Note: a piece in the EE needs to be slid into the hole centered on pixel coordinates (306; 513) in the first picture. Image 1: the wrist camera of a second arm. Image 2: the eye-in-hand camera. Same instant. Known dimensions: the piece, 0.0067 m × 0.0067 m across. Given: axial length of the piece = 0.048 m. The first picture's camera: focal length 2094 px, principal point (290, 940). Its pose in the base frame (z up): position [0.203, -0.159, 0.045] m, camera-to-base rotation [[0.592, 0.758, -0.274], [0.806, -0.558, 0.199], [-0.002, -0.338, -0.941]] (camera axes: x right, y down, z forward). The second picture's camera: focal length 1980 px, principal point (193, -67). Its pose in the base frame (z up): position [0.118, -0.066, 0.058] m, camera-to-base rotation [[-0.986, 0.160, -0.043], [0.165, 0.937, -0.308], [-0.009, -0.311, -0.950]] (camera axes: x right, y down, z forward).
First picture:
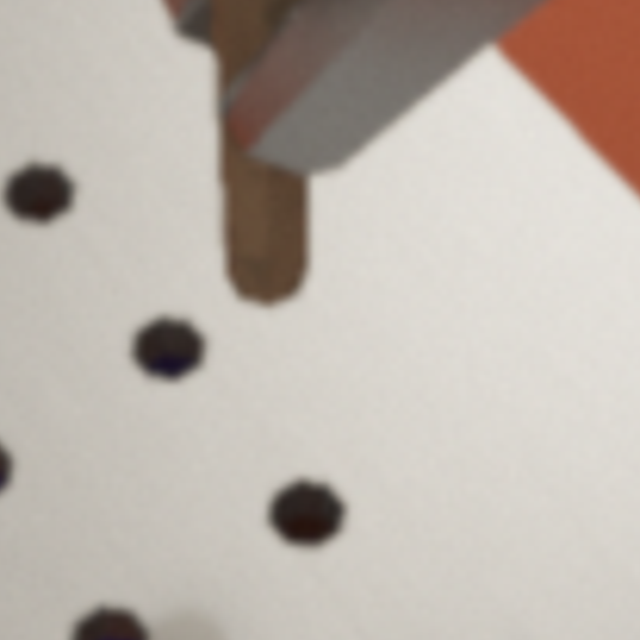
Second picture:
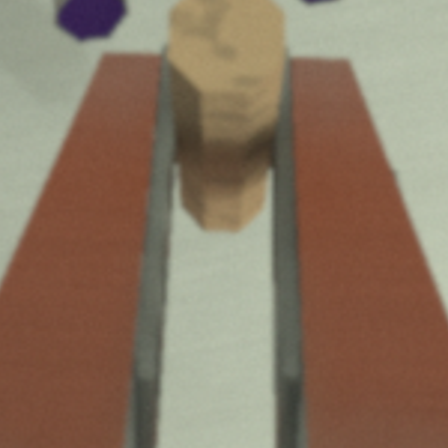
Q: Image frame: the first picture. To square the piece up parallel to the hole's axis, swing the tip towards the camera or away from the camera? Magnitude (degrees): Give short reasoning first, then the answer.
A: If it were straight, the piece would be seen about 37° from end-on
It's seen about 37° from end-on
Its upper end leans 37 - 37 = 0°
Final answer: 0 degrees

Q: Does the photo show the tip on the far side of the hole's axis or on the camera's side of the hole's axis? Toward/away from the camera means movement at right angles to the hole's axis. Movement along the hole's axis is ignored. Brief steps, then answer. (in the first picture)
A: Tip at (267, 272), hole at (306, 513)
Gap along the axis ≈ 24.2 mm
Pushed straight in, it lands at (270, 436)
Its miss has a component of 77.0 px away from the camera
Scale that way ≈ 9.34 px/mm
Offset = 77.0 / 9.34 = 8.2 mm
Final answer: Far side
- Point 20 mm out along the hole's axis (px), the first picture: (308, 386)
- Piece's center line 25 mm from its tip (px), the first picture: (262, 50)
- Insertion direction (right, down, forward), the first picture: [0.00, 0.34, 0.94]
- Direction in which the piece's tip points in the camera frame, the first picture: [0.00, 0.34, 0.94]
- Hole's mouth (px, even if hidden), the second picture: (125, 232)
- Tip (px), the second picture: (222, 190)
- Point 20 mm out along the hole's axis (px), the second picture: (115, 192)
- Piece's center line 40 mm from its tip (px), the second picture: (225, 69)
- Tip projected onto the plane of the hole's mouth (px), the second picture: (221, 239)

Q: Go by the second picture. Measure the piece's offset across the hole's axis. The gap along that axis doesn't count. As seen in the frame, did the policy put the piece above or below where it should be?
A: Below

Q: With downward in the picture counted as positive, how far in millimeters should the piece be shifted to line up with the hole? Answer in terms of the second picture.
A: -0.6 mm
